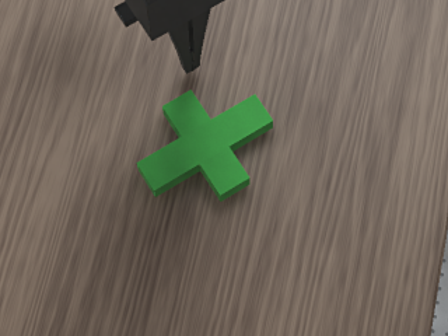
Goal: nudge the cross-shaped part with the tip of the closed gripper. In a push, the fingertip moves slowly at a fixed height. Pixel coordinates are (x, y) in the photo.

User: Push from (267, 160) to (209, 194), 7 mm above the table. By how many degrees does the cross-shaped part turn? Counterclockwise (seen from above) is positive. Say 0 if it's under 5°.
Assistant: -36
